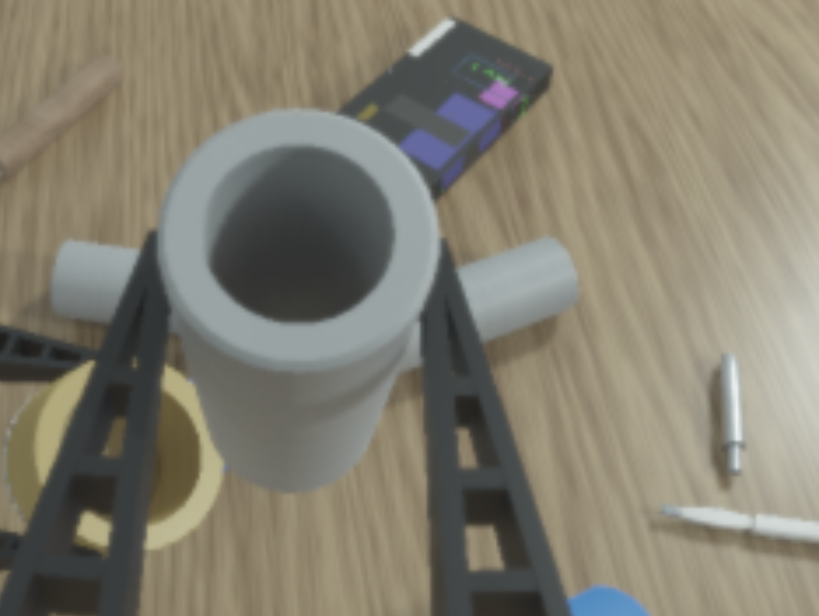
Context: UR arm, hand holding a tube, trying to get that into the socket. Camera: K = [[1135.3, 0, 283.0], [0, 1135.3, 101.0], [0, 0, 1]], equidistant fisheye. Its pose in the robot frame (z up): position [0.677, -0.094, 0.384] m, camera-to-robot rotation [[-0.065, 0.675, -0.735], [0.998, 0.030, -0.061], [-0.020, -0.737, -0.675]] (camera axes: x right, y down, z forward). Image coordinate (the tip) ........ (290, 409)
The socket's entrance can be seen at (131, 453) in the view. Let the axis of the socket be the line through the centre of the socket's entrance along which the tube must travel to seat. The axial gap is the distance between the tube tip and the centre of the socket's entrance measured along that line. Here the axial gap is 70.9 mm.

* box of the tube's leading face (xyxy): [205, 328, 375, 492]
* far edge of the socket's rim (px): (197, 432)
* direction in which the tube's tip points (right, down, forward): [0.00, 0.47, 0.88]
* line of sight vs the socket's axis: 20°
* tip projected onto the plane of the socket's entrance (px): (147, 454)
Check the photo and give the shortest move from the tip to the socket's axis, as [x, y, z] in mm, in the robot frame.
[0.9, -3.3, 1.7]
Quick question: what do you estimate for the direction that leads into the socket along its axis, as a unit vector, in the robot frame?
[-0.31, -0.49, -0.82]
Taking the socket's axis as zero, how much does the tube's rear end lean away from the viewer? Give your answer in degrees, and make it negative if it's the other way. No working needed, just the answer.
-24
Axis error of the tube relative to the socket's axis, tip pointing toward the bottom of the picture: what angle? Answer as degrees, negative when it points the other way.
12
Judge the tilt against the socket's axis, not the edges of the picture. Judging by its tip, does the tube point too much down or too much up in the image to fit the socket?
down
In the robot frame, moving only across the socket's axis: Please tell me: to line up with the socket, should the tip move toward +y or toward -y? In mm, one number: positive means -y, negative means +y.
3
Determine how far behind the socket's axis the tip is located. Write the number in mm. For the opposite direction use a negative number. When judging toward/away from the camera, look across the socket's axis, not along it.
4
